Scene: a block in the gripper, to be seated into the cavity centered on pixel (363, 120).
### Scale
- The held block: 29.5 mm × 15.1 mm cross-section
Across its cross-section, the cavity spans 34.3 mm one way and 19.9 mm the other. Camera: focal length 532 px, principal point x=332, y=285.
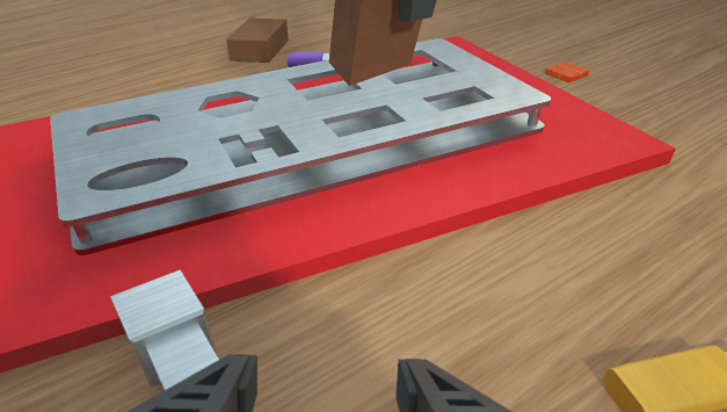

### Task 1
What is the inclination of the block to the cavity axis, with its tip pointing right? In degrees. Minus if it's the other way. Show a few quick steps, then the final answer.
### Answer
Tip at x=369, y=64
20 mm back along its center line: x=378, y=17
If it were straight, that would be at x=370, y=9
The difference has a component of 7.9 px right
At about 2.72 px/mm, that's 7.9 / 2.72 = 2.9 mm
Its top leans asin(2.9 / 20) = 8° that way, so its tip points left
Answer: -8
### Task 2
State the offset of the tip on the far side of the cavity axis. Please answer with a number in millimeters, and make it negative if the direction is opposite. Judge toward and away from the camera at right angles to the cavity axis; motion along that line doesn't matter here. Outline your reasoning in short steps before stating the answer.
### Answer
Tip at x=369, y=64, cavity at x=363, y=120
Gap along the axis ≈ 32.5 mm
Pushed straight in, it lands at x=369, y=139
Its miss has a component of 19.2 px closer to the camera
Scale that way ≈ 1.02 px/mm
Offset = 19.2 / 1.02 = 18.8 mm
Answer: -18.8
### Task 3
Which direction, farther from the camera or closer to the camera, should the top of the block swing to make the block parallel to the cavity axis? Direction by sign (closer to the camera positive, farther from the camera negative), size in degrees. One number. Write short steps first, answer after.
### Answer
If it were straight, the block would be seen about 70° from end-on
It's seen about 52° from end-on
Its top leans 70 - 52 = 18° closer to the camera, so its tip points farther from the camera
Answer: -18
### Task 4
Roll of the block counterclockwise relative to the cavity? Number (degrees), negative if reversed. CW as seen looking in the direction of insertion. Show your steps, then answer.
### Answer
Across its tip, its midline runs from x=339, y=74 to x=399, y=53
Matched to the cavity, that would run from x=337, y=71 to x=401, y=57
So it's rolled about 9° counterclockwise
Answer: 9
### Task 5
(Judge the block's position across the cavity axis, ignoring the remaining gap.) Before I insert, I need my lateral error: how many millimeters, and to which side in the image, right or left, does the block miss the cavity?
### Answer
2.5 mm, right
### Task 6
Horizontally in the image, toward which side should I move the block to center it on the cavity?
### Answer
The left.
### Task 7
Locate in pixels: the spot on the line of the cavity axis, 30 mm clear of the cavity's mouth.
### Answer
x=363, y=53
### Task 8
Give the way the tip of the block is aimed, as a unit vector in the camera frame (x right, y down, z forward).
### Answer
[-0.09, 0.48, 0.87]
